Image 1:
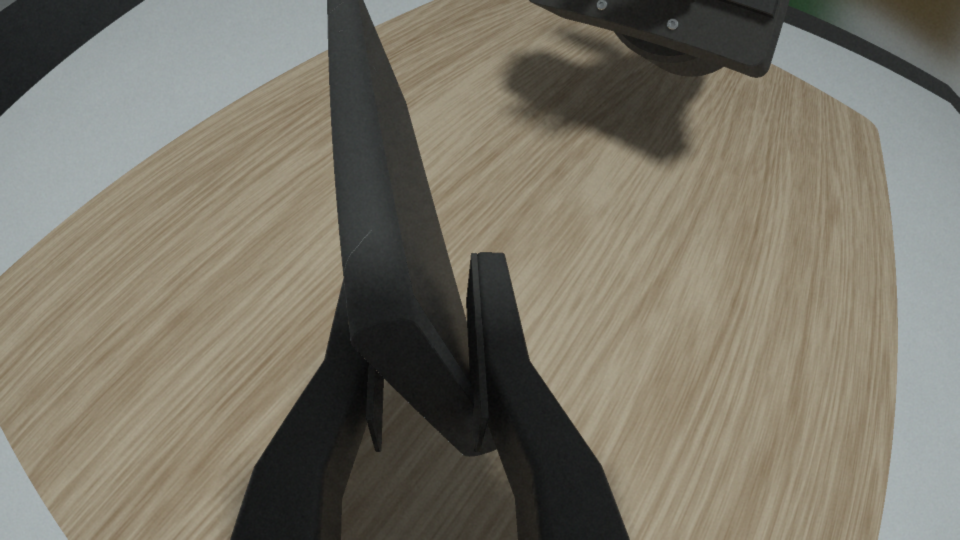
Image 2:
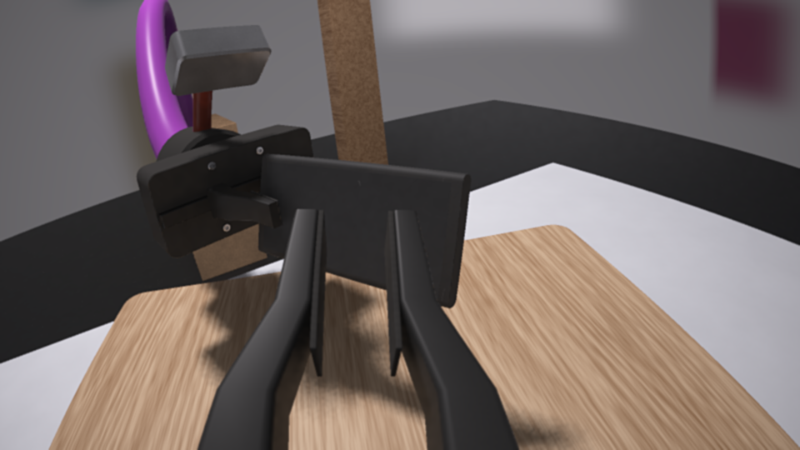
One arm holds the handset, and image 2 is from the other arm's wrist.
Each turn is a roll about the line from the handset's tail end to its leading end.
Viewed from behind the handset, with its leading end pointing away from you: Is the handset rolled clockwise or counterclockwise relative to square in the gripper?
Counterclockwise

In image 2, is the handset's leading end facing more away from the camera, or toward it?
Toward

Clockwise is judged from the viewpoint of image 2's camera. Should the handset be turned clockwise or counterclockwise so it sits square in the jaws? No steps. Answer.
Counterclockwise

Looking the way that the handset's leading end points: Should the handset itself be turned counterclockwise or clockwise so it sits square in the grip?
Clockwise

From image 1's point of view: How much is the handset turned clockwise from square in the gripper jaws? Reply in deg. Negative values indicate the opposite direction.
-18
